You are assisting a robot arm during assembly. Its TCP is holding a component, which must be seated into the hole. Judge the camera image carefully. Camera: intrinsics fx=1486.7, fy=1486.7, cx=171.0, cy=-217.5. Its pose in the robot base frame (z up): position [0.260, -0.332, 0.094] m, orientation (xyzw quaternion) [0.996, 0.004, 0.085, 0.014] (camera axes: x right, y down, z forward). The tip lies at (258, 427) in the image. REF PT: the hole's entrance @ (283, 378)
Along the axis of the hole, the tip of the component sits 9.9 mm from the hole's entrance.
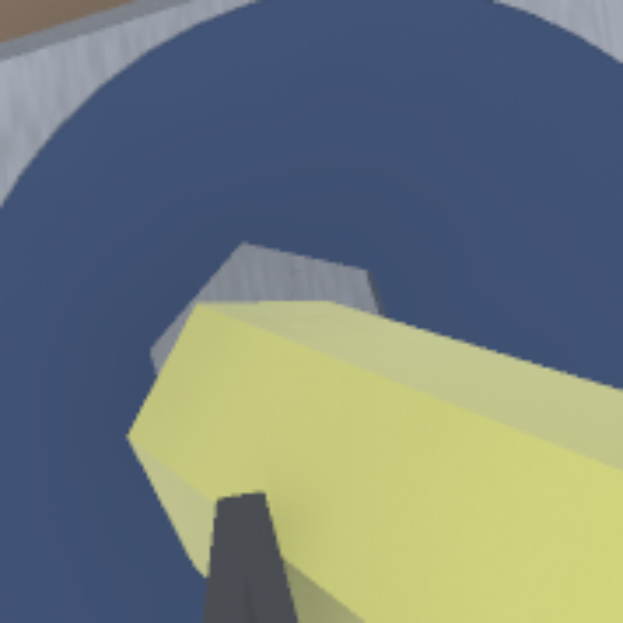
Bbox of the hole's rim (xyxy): [154, 246, 410, 514]

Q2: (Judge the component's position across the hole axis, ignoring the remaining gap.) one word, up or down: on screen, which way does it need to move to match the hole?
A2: up

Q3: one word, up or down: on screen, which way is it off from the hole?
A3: down

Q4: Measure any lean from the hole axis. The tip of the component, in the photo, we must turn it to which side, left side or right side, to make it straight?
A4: right
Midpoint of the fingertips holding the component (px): (447, 498)
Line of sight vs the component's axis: 23 degrees

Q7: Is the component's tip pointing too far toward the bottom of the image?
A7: Yes

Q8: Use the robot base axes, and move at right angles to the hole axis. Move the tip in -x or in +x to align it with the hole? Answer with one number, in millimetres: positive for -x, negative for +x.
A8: -5

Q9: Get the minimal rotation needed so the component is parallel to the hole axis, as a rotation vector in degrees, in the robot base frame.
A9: [3, -10, 2]

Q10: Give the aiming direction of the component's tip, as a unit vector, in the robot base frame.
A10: [-0.12, -0.24, -0.96]
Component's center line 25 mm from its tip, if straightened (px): (304, 498)

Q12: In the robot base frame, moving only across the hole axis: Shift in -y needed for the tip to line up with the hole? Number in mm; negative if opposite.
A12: -3
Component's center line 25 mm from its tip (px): (349, 479)
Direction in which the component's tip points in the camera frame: [-0.29, 0.21, 0.93]

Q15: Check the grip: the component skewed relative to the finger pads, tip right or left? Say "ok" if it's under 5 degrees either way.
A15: Left

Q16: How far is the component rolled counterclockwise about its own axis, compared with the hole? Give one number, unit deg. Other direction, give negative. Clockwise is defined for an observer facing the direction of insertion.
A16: +11

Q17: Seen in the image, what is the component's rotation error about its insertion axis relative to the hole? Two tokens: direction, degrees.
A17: anticlockwise 11

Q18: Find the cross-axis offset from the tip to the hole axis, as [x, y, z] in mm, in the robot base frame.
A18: [4.8, 2.6, -0.2]
